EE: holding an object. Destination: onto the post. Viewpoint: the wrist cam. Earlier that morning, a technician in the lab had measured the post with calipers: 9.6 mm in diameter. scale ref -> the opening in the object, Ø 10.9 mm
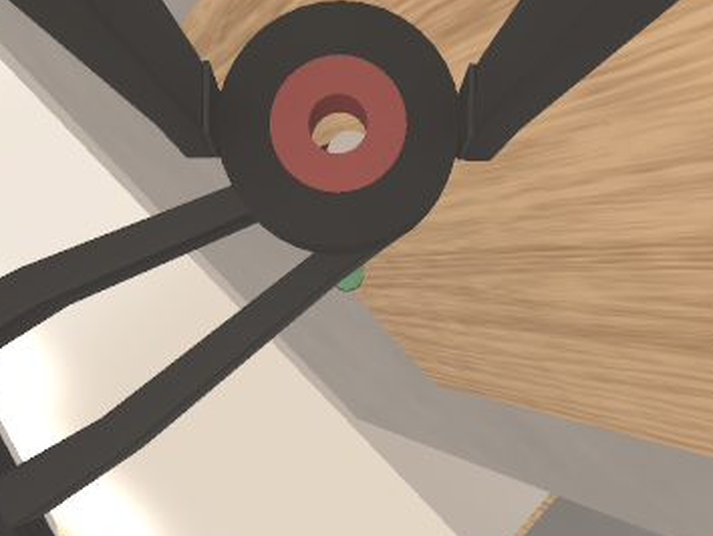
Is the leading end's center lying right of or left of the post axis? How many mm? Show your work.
Leading end at (339, 140), post at (351, 155)
Gap along the axis ≈ 0.8 mm
Pushed straight on, it lands at (339, 142)
Its miss has a component of 11.7 px left
Scale that way ≈ 5.11 px/mm
Offset = 11.7 / 5.11 = 2.3 mm
So: Left, 2.3 mm

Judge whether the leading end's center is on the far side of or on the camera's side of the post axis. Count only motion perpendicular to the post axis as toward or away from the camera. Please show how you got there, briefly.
Leading end at (339, 140), post at (351, 155)
Gap along the axis ≈ 0.8 mm
Pushed straight on, it lands at (339, 142)
Its miss has a component of 12.8 px away from the camera
Scale that way ≈ 5.13 px/mm
Offset = 12.8 / 5.13 = 2.5 mm
So: Far side

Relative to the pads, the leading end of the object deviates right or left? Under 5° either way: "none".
none
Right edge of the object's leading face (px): (455, 140)
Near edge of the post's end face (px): (350, 179)
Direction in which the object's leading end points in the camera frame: [0.03, -0.01, 1.00]
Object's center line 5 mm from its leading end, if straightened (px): (339, 131)
